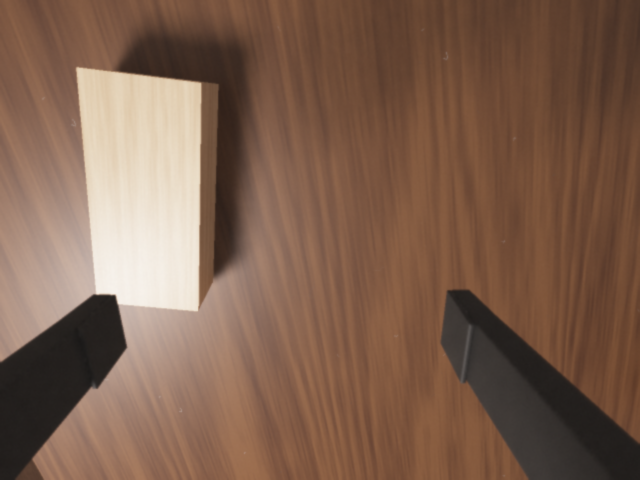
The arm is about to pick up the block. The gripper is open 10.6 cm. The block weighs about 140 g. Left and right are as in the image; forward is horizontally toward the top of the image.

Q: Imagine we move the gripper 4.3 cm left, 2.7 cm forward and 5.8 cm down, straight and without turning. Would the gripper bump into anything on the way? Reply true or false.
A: false

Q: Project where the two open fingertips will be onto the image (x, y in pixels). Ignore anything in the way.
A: [72, 198] and [313, 196]

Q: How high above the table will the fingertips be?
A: 5.6 cm

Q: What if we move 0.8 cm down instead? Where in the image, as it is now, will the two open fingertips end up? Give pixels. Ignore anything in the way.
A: [133, 308] and [435, 304]

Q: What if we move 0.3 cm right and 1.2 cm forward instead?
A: [125, 287] and [456, 283]

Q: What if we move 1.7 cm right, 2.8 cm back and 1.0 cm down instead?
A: [192, 369] and [470, 365]

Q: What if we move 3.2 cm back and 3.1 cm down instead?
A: [167, 346] and [413, 343]

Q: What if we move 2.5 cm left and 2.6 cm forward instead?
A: [24, 247] and [371, 244]

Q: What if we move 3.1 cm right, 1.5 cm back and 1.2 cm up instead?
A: [212, 381] and [545, 376]

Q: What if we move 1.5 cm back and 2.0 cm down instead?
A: [152, 325] and [423, 321]
